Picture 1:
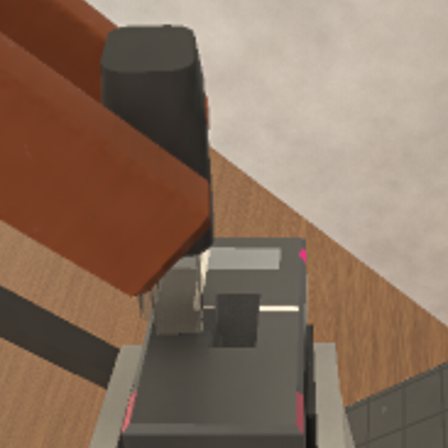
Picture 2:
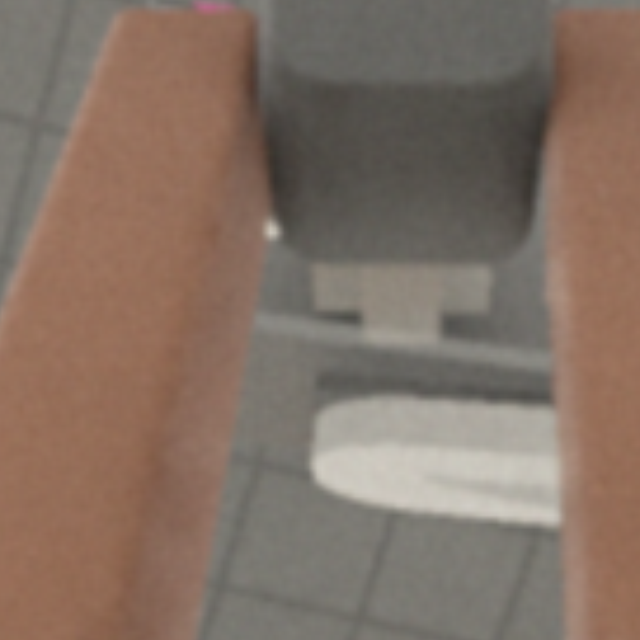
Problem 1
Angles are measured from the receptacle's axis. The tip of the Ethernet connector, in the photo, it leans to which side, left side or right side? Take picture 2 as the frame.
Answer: right
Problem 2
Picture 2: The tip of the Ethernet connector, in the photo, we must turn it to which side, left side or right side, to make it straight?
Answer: left
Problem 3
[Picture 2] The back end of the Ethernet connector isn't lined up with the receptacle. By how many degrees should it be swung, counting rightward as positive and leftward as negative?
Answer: +3°
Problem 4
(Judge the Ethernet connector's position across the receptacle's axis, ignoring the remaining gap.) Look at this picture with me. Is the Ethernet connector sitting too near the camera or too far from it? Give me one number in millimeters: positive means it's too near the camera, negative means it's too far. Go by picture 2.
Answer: +8.2 mm
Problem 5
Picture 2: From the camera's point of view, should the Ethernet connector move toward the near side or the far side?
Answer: Toward the far side.
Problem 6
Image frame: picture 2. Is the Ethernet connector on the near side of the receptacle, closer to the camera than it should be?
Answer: Yes
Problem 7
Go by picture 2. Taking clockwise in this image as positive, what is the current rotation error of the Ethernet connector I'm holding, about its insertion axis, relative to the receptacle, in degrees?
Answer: -7°
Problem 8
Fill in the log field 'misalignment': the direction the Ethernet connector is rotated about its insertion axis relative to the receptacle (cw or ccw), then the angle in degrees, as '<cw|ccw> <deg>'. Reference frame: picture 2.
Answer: ccw 7
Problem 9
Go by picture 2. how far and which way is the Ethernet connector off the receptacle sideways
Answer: 0.6 mm left
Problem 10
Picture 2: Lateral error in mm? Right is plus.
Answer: -0.6 mm
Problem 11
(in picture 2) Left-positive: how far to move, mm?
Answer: -0.6 mm
